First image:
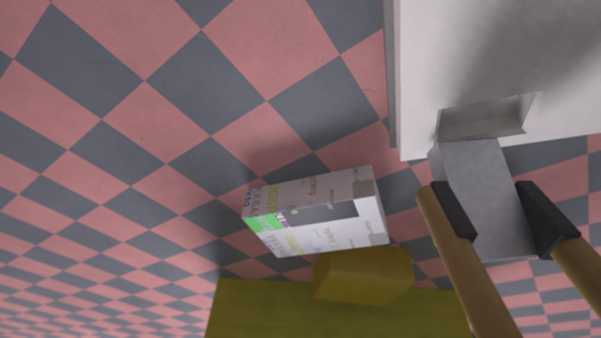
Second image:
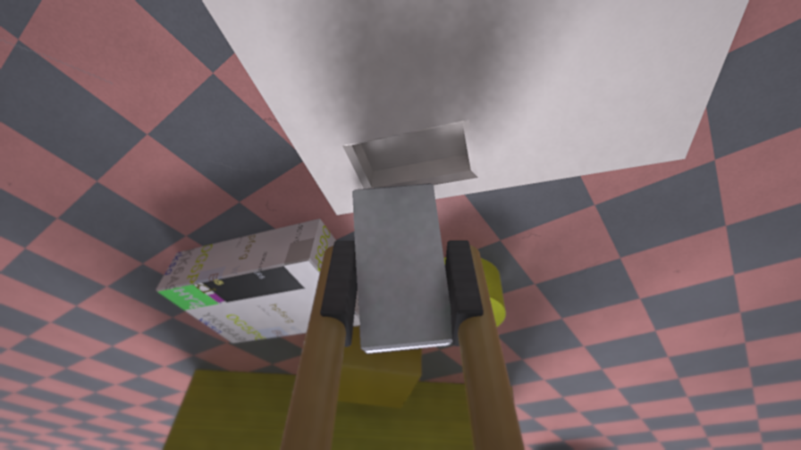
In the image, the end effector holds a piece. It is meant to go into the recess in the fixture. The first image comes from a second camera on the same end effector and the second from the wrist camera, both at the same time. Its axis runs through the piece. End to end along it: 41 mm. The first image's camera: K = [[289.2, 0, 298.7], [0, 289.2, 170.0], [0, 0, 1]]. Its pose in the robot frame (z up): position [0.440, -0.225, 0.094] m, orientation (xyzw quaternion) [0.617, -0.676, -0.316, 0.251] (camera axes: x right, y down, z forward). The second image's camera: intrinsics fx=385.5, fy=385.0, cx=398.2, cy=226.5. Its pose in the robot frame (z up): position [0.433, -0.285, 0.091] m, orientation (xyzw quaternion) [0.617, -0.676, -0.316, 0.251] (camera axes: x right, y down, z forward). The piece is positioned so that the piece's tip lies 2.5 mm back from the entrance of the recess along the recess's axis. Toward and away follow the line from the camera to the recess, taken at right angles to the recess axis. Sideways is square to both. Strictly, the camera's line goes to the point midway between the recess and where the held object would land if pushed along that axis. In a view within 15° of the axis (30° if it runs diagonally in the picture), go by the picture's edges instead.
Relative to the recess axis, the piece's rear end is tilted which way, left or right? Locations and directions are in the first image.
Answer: Left

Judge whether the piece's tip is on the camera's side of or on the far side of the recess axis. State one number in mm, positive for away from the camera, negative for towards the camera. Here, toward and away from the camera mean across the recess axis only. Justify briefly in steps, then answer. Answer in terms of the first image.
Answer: The first image: tip at [460, 144], recess at [484, 121]
The second image: tip at [392, 192], recess at [412, 162]
Let g be the gap along the axis, d the offset away from the first image's camera, and s the offset to the right in the first image
s ≈ -9.6 mm
In the first image it looks 3.9 mm out along the axis: 0.77 g + 0.63 d + 0.03 s = 3.9
In the second image it looks -5.4 mm across the axis (right is positive): 0.61 d + 0.79 s = -5.4
Solving: g = 2.5 mm, d = 3.6 mm
Answer: 3.6

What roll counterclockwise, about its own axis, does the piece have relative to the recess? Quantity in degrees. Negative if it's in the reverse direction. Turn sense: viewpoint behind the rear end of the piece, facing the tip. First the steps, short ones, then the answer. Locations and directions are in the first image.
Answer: Across its tip, its midline runs from [433, 146] to [486, 142]
Matched to the recess, that would run from [431, 149] to [489, 139]
So it's rolled about 15° clockwise
Answer: -15

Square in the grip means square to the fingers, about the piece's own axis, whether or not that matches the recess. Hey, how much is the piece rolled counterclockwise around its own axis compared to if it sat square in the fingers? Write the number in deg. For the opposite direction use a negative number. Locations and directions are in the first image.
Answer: -1

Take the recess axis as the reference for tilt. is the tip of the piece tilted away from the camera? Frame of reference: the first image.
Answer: no
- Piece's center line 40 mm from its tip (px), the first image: [495, 259]
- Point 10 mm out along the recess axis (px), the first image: [495, 143]
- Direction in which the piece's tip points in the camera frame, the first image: [-0.09, -0.94, 0.34]
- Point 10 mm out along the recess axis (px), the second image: [412, 190]
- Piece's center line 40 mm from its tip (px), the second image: [407, 344]
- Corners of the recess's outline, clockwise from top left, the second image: [350, 149], [463, 126], [471, 174], [371, 191]
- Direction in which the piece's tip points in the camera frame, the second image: [-0.09, -0.94, 0.34]
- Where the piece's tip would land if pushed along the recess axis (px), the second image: [393, 185]
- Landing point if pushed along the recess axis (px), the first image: [457, 139]

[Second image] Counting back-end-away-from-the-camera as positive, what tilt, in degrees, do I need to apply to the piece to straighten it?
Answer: -18 degrees

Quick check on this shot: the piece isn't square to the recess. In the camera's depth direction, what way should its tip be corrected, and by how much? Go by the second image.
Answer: Away from the camera, 18°

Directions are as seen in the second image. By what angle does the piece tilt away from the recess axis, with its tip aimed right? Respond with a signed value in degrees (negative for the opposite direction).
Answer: -7

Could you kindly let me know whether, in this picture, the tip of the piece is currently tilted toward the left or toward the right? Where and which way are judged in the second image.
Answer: The tip is tilted toward the left.
